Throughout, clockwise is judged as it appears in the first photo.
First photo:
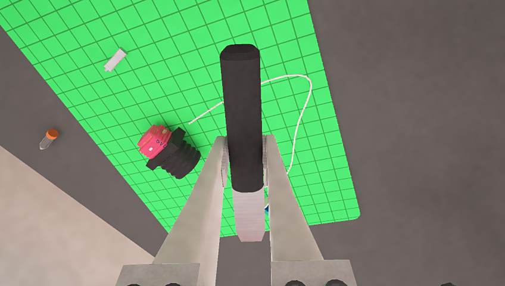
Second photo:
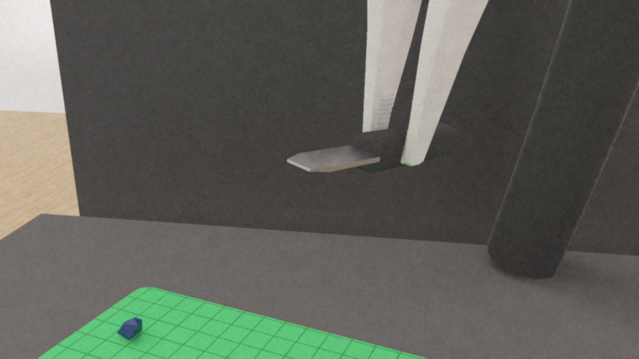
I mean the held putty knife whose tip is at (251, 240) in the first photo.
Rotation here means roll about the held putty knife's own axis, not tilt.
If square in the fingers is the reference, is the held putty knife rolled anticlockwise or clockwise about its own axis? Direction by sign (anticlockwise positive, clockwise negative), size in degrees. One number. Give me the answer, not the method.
0.0
